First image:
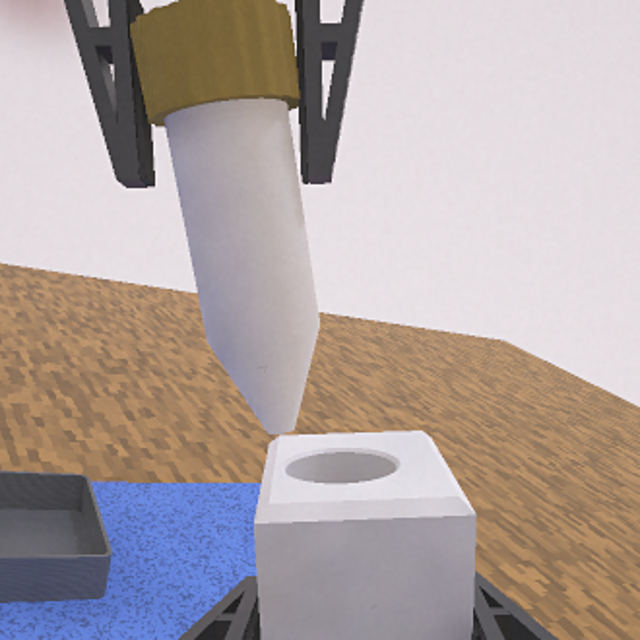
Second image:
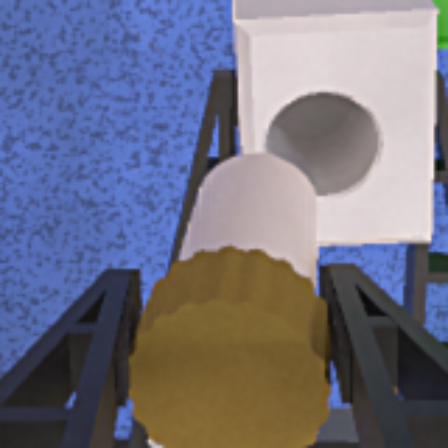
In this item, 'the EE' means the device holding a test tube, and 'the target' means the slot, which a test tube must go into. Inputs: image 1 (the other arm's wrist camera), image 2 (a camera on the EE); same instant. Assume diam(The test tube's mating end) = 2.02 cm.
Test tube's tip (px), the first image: (280, 430)
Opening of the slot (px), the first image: (340, 464)
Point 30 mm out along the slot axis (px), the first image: (336, 301)
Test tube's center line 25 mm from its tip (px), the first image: (257, 293)
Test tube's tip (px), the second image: (264, 165)
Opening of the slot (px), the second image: (321, 146)
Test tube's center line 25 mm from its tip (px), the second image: (253, 229)
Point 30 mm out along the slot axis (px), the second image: (340, 222)
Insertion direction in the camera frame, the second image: [0.04, -0.37, 0.93]
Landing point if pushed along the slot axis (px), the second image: (263, 149)
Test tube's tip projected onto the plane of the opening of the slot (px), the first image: (282, 466)
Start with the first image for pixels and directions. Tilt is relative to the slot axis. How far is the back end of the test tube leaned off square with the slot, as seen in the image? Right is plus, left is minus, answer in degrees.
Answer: -6.7°
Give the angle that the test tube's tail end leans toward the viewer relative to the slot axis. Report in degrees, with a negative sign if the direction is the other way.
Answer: -0.9
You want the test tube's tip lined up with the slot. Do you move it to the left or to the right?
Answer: Right
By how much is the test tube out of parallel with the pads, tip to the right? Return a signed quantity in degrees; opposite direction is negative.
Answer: 6.7
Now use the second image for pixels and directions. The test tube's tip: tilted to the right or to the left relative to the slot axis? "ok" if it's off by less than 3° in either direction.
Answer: Right
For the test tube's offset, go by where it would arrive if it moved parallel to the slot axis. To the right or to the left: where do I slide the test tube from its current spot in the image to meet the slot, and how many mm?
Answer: To the right, 10.7 mm
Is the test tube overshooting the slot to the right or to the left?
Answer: left
